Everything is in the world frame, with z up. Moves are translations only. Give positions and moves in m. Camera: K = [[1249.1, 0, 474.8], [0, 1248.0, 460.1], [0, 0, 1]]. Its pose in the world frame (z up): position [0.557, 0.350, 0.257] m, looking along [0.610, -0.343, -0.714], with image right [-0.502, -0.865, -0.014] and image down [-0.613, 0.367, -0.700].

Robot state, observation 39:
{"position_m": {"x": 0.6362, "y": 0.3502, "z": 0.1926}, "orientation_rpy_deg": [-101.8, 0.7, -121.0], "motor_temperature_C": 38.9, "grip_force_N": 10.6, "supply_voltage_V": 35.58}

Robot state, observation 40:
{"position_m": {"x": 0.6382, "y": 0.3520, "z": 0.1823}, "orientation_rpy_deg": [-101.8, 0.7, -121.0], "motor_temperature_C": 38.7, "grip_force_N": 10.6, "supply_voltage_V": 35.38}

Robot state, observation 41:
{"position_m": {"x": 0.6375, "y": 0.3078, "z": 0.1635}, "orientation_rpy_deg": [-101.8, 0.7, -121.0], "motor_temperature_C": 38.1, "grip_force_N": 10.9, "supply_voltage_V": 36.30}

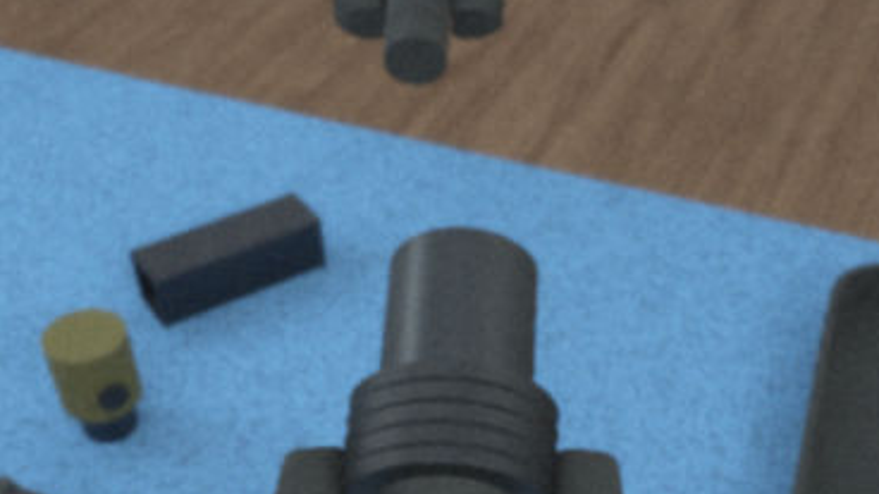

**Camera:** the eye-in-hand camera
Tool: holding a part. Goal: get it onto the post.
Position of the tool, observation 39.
{"x": 0.6362, "y": 0.3502, "z": 0.1926}

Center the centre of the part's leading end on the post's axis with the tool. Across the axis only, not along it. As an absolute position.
{"x": 0.6405, "y": 0.3134, "z": 0.1645}

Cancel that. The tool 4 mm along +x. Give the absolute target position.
{"x": 0.6415, "y": 0.3078, "z": 0.1635}
